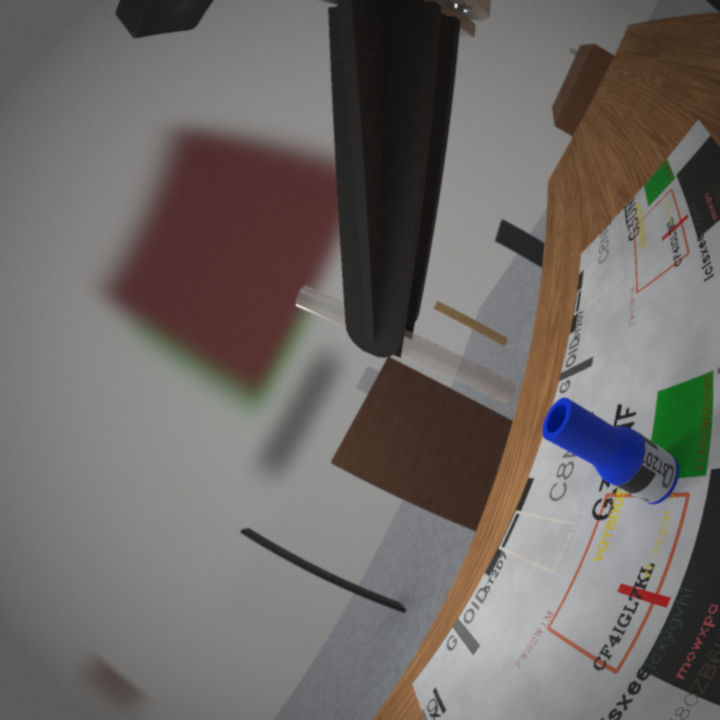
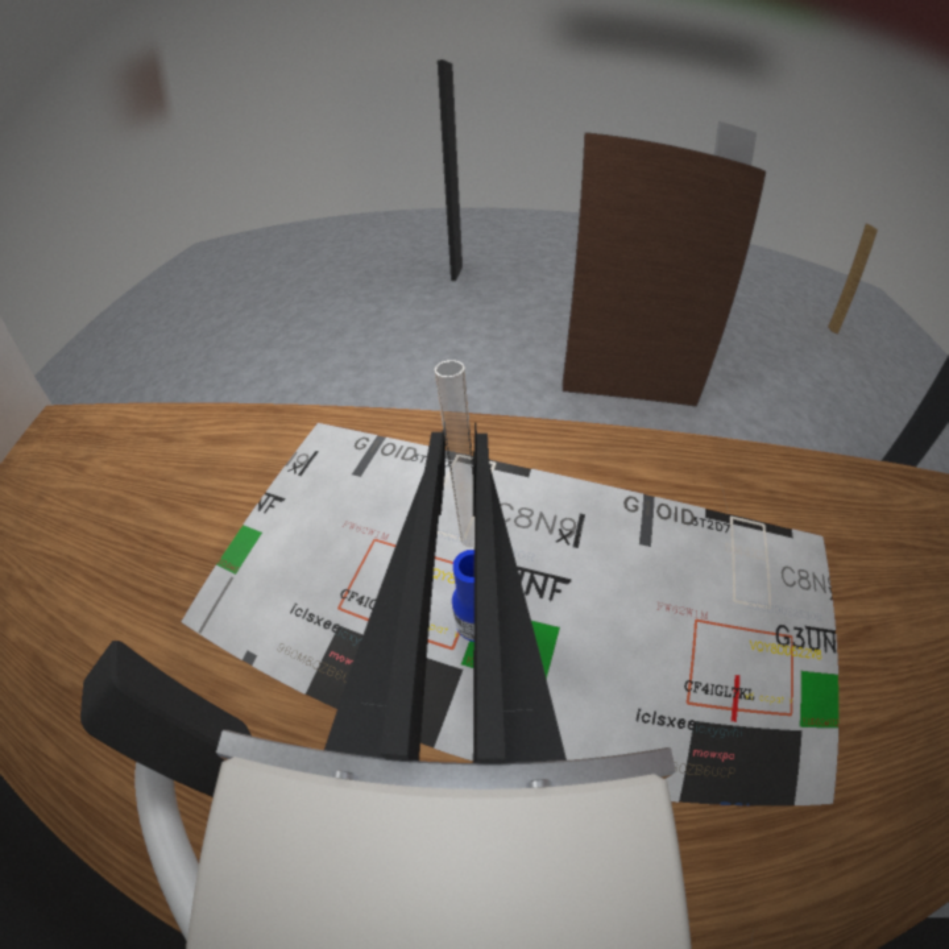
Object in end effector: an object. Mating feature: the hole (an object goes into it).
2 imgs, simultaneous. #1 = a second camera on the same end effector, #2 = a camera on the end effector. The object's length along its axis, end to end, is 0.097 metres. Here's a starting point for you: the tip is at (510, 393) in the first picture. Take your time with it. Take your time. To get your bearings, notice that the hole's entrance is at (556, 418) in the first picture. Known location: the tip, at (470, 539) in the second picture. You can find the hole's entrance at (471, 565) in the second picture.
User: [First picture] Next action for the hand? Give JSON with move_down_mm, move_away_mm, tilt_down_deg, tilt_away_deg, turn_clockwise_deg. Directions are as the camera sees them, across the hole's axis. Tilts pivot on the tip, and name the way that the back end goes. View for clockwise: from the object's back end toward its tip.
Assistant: {"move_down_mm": -0.1, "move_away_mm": -0.6, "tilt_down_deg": -2, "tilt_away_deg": 0, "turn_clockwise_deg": 0}
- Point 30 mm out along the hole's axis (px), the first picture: (502, 388)
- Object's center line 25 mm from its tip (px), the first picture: (458, 367)
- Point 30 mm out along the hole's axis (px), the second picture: (469, 535)
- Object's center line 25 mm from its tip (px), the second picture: (466, 507)
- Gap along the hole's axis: 26 mm
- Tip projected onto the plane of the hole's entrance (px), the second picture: (472, 564)
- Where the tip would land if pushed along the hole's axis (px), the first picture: (555, 418)
